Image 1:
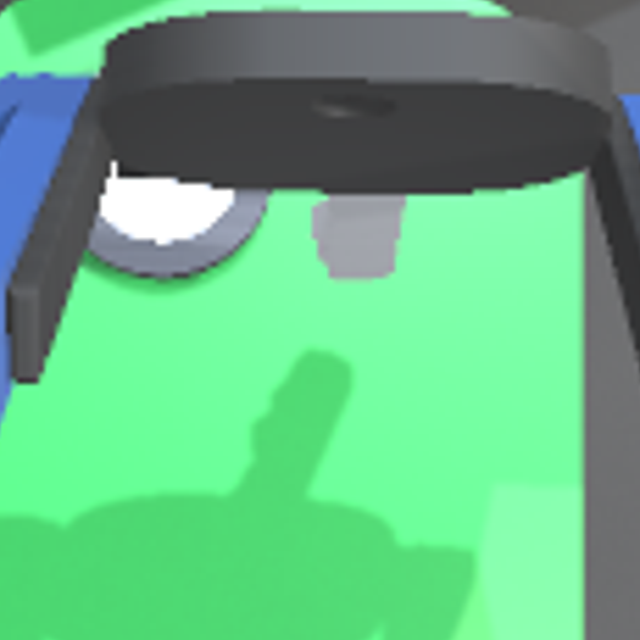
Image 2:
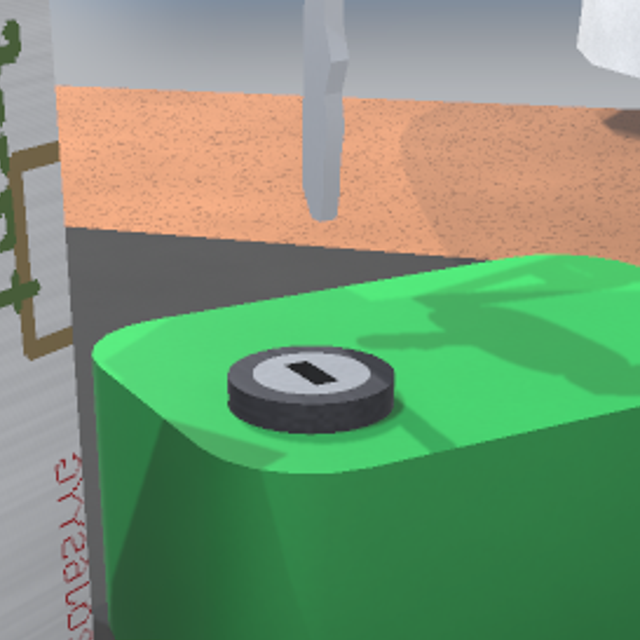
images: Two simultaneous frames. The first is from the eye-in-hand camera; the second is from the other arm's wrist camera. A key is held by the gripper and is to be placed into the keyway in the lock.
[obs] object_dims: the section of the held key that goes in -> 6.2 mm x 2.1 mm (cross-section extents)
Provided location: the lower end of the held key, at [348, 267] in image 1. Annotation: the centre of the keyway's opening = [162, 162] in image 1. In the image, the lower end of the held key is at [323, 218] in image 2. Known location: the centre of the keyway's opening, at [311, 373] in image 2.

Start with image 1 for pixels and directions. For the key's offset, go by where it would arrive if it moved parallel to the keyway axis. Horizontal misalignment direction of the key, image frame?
right
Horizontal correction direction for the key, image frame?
left
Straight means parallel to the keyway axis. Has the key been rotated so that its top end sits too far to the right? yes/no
no
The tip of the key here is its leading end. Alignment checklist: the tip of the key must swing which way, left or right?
left
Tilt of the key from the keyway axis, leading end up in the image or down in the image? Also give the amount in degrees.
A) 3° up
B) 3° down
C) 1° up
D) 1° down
B
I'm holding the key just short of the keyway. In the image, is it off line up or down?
down
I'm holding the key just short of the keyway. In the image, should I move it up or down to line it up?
up
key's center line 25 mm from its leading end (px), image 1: [350, 195]
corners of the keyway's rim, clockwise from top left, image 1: [118, 143], [207, 146], [206, 182], [116, 179]
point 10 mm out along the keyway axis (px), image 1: [158, 139]
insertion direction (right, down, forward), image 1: [-0.02, 0.17, 0.99]
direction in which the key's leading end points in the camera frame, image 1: [0.03, 0.22, 0.98]
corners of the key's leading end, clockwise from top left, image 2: [311, 217], [327, 214], [336, 218], [320, 222]
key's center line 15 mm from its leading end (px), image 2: [327, 71]
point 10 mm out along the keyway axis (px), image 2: [313, 276]
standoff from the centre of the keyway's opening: 11.5 mm
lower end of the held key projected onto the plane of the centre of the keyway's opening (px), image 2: [320, 322]
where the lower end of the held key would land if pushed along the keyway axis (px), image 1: [338, 285]
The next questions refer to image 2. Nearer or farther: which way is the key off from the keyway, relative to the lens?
Farther
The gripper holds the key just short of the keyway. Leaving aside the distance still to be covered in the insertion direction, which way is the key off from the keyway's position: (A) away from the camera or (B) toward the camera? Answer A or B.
A
